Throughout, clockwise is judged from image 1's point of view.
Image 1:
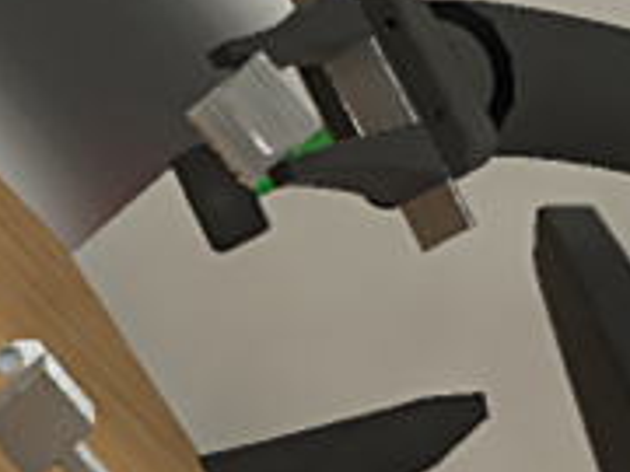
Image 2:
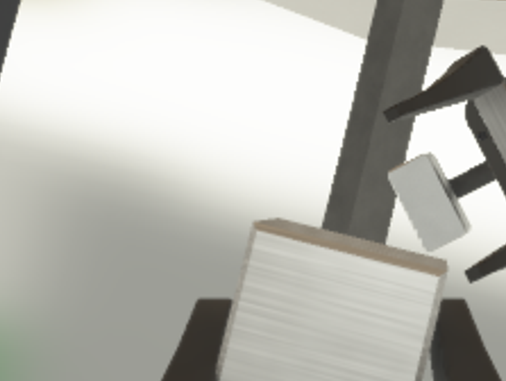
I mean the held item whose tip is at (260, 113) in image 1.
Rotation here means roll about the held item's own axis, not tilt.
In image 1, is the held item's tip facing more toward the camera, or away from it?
toward
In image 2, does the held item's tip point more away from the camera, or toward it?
away
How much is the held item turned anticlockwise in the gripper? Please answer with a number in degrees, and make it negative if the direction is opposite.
14
